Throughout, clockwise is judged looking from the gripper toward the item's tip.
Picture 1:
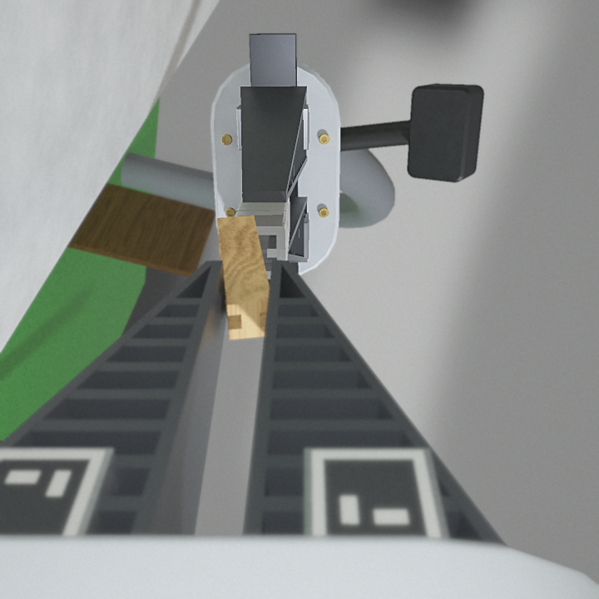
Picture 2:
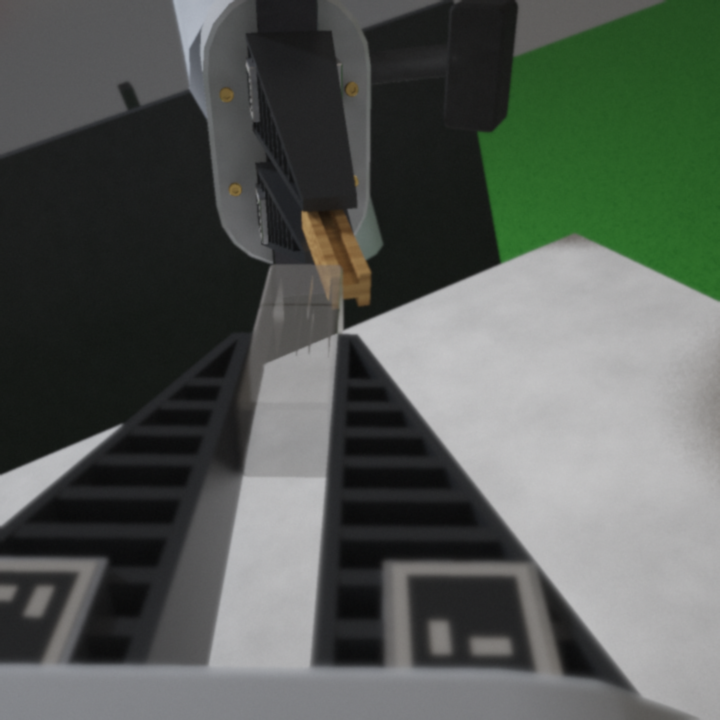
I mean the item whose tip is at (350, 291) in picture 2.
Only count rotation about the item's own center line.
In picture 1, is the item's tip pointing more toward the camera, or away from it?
Away
